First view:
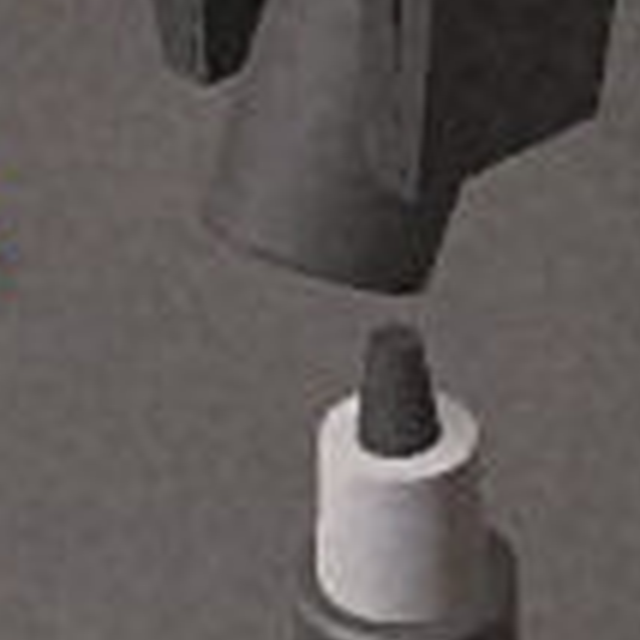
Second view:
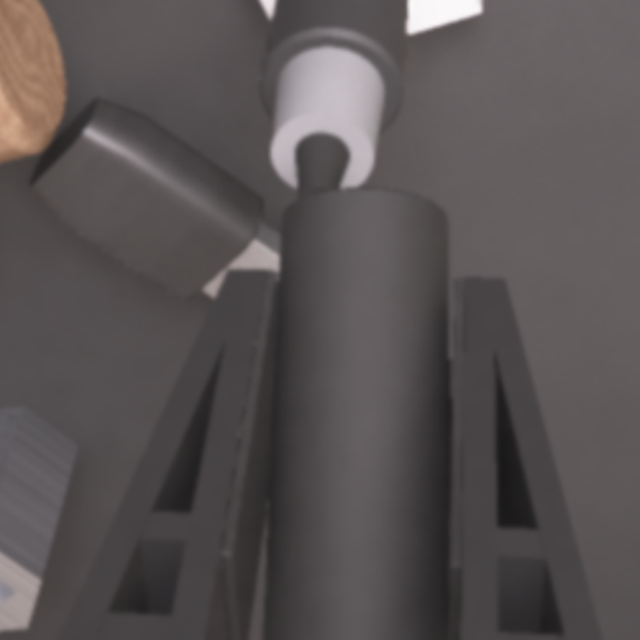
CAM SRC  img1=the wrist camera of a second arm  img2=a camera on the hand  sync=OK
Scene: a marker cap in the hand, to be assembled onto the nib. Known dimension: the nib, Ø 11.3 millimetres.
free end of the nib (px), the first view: [394, 339]
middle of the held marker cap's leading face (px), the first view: [310, 251]
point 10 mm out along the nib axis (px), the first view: [389, 202]
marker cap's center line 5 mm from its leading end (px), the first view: [336, 176]
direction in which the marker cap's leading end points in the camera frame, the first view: [-0.32, 0.94, 0.11]
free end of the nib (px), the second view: [316, 200]
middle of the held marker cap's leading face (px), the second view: [364, 217]
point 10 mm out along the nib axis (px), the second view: [306, 270]
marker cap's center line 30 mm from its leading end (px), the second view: [358, 558]
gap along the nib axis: 5.3 mm
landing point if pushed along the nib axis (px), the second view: [368, 182]
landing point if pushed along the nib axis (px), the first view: [314, 322]
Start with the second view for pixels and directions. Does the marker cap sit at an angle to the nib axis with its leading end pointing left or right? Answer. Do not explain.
left
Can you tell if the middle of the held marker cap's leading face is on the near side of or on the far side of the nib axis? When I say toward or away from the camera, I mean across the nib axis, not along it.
near side
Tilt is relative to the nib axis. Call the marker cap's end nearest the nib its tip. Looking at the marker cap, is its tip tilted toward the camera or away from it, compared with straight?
toward
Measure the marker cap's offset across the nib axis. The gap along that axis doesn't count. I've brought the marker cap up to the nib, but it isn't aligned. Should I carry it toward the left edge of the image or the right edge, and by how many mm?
The left edge, 4.7 mm
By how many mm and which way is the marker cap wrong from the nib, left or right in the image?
4.7 mm right
